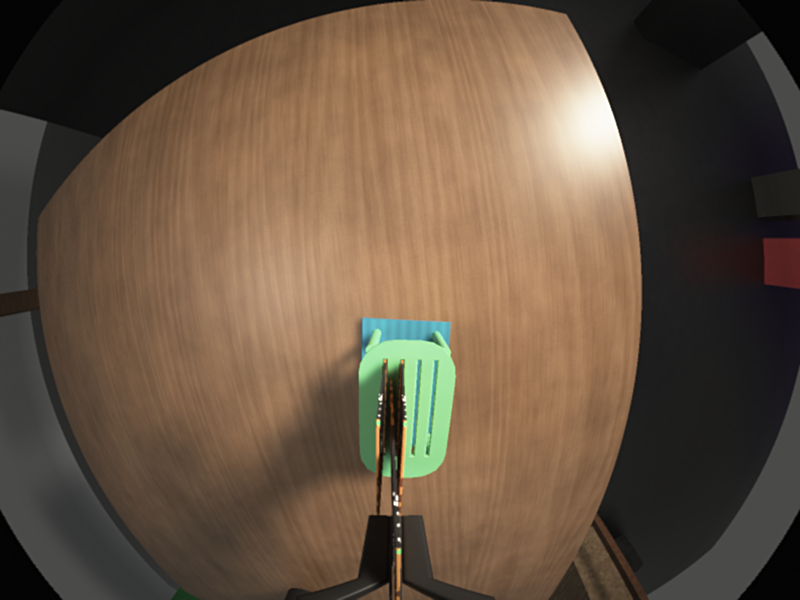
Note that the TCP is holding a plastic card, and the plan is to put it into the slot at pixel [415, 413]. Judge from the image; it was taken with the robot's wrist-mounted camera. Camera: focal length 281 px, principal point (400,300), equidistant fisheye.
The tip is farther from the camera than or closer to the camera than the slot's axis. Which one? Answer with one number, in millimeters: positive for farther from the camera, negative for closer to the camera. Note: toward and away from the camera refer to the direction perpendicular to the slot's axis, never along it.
8.1

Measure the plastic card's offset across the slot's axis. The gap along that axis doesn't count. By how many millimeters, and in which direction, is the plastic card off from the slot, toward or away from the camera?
8.1 mm away from the camera

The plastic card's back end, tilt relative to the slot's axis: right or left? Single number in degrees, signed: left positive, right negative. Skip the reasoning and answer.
-2

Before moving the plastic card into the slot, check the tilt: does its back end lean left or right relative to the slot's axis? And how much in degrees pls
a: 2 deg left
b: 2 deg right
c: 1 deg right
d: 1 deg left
b

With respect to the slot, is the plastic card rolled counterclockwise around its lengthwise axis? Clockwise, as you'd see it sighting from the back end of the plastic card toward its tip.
Yes

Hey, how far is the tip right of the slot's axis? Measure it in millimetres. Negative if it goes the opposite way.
-12.2

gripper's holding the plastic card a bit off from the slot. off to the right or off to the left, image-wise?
to the left

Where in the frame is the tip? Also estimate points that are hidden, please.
(391,429)

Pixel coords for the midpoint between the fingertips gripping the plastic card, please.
(395,520)

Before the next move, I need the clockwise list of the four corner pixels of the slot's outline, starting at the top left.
(417,362), (420,362), (413,454), (410,454)

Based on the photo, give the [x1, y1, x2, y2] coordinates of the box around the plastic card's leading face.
[390, 383, 392, 468]

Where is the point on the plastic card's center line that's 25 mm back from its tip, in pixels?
(392,461)

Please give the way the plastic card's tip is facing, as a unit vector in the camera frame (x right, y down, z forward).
[-0.04, -0.12, 0.99]

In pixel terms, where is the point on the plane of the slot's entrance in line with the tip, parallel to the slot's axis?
(391,427)
